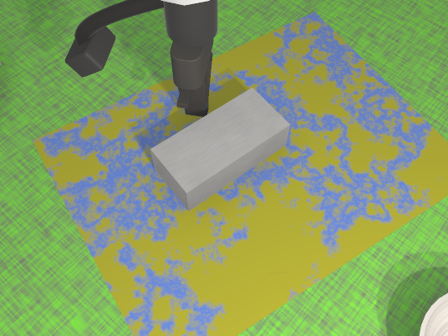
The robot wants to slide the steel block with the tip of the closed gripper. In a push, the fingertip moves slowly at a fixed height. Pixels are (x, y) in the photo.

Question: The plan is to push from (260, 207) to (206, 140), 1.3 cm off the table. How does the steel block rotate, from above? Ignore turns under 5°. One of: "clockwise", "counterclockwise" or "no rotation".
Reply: clockwise
